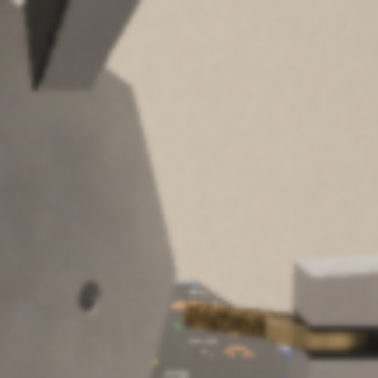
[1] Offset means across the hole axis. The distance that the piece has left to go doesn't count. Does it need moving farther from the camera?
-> Yes.
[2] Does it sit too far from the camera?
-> No.
